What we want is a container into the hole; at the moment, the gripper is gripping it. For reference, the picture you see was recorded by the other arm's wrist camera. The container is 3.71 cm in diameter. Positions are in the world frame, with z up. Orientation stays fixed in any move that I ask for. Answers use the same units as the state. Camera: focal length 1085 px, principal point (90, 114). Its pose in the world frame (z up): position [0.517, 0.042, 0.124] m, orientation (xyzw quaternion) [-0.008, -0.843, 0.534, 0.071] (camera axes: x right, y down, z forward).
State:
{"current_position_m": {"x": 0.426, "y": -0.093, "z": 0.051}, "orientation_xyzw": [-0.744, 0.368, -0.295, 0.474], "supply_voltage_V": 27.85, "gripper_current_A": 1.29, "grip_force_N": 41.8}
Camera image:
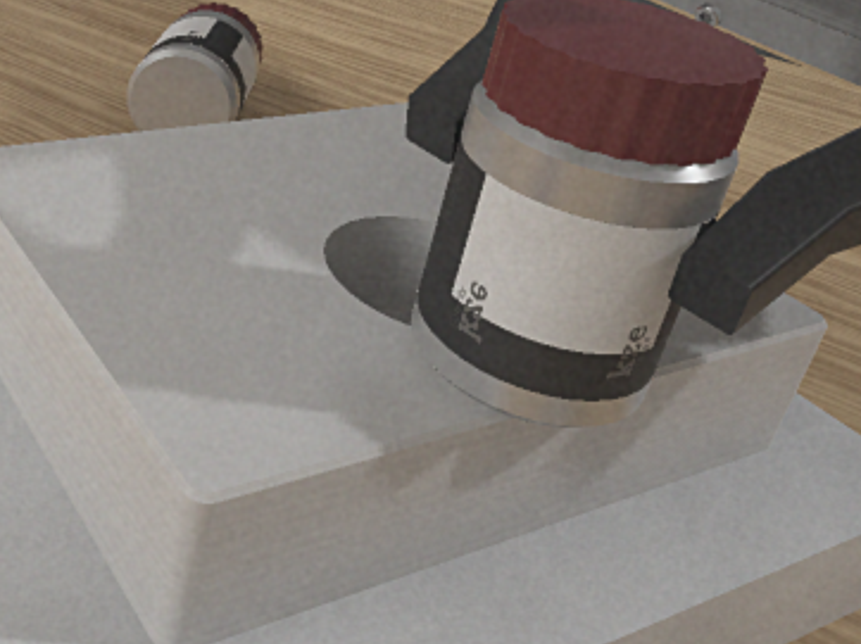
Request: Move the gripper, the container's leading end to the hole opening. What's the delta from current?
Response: {"x": 0.005, "y": -0.026, "z": 0.000}
